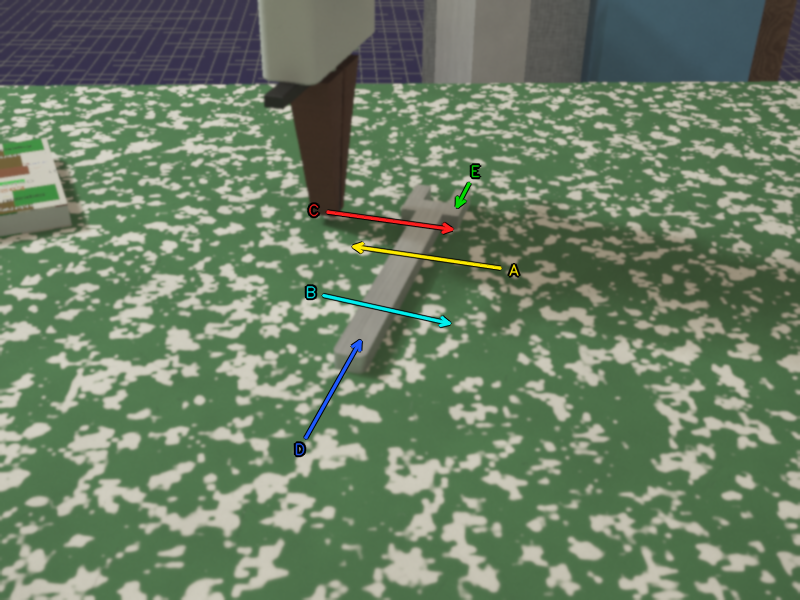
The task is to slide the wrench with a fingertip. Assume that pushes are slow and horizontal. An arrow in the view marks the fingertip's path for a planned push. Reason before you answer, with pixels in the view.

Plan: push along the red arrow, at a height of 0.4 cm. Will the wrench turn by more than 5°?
Center of mass: [407, 258]
Path: [327, 212] to [451, 229]
Looking along the push, its line passes 3.5 cm left of the center of mass.
Pushing on the left turns it clockwise.
Answer: Yes.
